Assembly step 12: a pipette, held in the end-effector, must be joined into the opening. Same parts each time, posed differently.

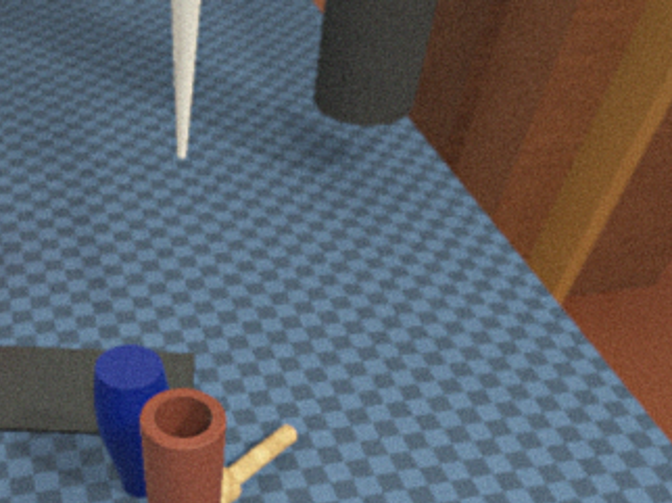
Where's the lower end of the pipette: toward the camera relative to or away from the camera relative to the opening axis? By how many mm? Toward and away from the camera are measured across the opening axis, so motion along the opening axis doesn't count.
away, 17.8 mm
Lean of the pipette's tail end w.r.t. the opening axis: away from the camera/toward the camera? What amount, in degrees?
toward, 7°
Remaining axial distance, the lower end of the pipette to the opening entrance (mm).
46.9 mm

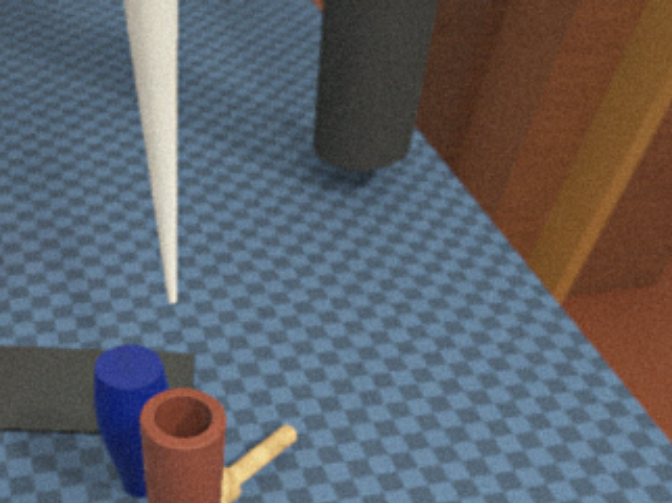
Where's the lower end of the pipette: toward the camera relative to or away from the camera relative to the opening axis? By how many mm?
away, 2.1 mm
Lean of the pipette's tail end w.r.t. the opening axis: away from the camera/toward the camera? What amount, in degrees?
toward, 2°
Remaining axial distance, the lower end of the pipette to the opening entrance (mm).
28.2 mm
